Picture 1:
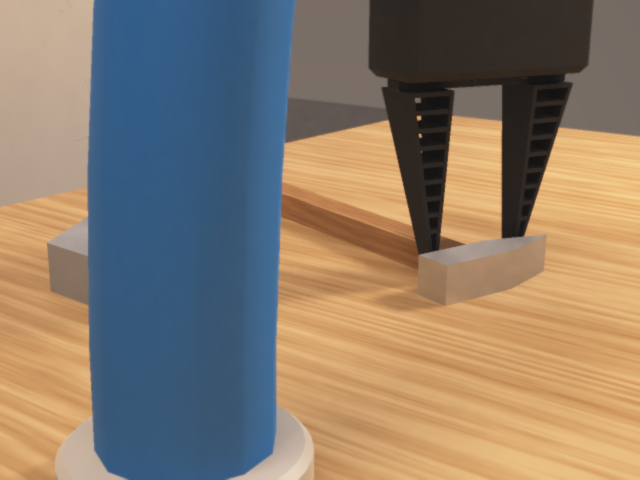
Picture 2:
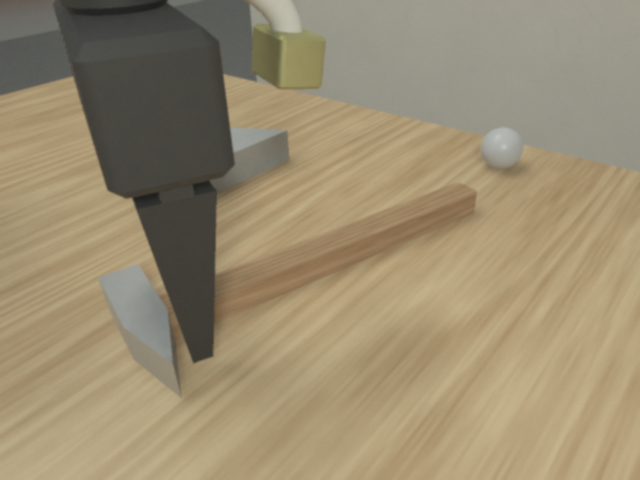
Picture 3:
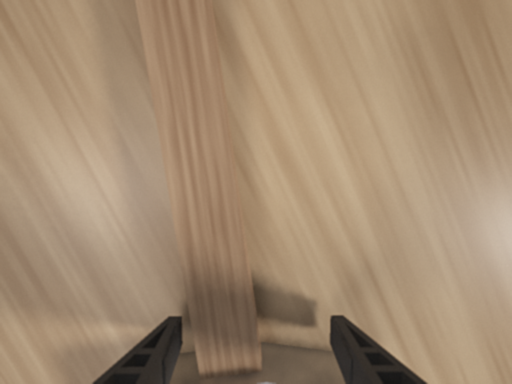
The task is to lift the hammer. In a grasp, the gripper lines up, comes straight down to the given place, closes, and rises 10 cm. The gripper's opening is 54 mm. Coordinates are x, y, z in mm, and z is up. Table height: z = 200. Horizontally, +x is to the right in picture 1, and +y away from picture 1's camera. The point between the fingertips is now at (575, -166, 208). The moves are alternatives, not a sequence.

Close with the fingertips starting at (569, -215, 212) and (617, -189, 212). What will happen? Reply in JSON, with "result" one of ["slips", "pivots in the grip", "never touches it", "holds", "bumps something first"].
{"result": "bumps something first"}

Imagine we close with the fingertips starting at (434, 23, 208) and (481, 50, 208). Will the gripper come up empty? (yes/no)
yes

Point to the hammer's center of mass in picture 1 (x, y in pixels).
(457, 260)

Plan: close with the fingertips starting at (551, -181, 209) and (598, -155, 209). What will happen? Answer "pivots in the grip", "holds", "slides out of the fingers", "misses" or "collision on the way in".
holds

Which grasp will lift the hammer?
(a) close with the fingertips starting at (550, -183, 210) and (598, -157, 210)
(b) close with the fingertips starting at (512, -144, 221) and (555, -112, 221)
(a)

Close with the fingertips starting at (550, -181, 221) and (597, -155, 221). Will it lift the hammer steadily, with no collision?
No
